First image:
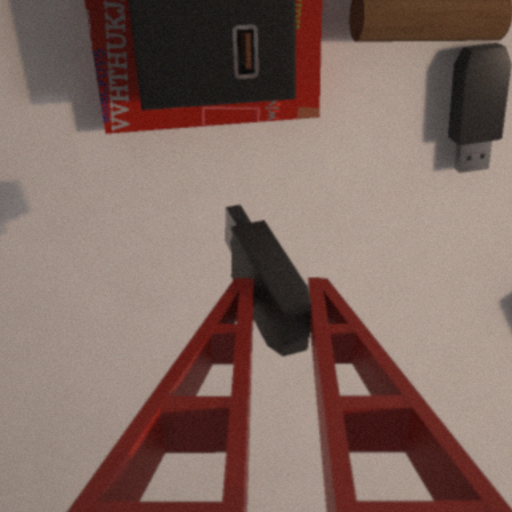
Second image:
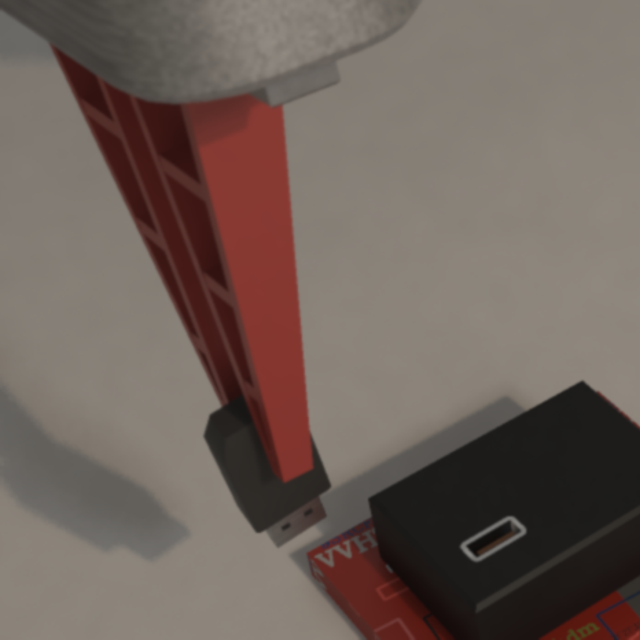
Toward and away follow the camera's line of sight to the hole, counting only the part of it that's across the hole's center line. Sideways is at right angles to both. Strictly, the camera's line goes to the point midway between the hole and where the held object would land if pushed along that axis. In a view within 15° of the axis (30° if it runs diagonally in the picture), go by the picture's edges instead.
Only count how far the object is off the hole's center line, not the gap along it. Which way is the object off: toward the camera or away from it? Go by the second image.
Toward the camera, 8 mm.
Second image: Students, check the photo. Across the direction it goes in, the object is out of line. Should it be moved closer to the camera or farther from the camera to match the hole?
Farther
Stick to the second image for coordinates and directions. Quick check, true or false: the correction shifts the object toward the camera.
False
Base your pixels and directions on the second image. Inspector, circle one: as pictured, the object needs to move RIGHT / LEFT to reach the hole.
Right
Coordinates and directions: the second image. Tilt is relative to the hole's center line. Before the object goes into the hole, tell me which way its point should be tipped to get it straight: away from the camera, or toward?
Toward
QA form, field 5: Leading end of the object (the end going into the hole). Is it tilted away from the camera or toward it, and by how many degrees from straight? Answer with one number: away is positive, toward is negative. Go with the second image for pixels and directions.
14°
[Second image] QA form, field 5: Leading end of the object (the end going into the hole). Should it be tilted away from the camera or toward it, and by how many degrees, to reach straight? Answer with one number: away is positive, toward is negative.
-14°
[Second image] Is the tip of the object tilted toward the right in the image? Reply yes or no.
yes
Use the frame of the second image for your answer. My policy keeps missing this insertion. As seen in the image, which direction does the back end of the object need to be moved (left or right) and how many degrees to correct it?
Right, 4 degrees
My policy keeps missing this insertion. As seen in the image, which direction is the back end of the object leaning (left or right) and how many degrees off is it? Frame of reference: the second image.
Left, 4 degrees
